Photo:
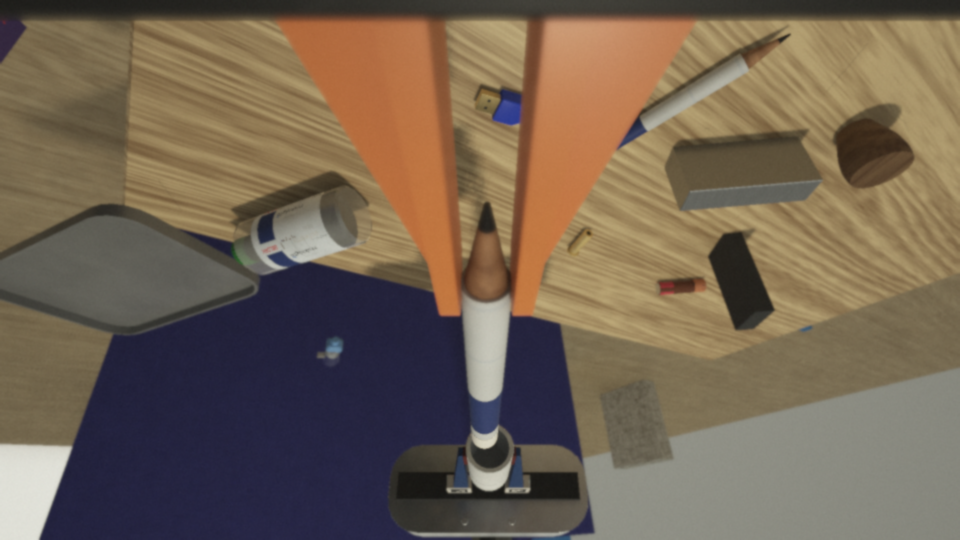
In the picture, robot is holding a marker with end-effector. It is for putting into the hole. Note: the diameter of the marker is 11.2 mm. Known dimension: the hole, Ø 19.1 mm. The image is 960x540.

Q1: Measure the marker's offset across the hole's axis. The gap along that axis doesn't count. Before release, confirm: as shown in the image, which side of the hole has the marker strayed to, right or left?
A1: Left

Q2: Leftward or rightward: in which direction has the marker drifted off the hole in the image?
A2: Leftward

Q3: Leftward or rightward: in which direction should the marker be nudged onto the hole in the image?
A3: Rightward

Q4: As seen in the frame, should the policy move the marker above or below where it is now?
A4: Above

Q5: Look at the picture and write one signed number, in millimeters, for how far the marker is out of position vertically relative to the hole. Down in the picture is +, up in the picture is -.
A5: +1.0 mm

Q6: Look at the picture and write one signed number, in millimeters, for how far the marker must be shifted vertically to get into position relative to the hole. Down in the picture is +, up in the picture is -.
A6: -1.0 mm
